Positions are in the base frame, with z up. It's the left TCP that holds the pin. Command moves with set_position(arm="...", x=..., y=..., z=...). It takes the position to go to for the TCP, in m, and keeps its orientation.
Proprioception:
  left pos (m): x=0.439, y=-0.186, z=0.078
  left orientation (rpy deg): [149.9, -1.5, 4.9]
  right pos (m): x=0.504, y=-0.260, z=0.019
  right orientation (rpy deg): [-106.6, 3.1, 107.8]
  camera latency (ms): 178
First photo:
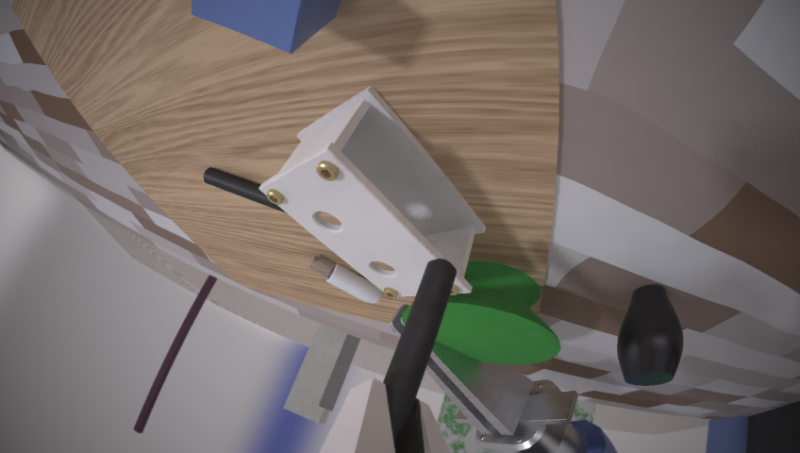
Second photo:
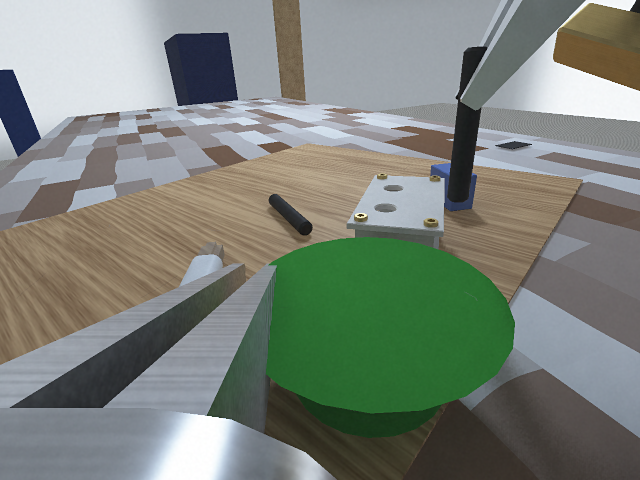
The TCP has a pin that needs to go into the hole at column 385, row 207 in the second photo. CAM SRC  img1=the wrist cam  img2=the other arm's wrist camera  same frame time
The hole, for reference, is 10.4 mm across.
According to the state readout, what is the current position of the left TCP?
x=0.439, y=-0.186, z=0.078
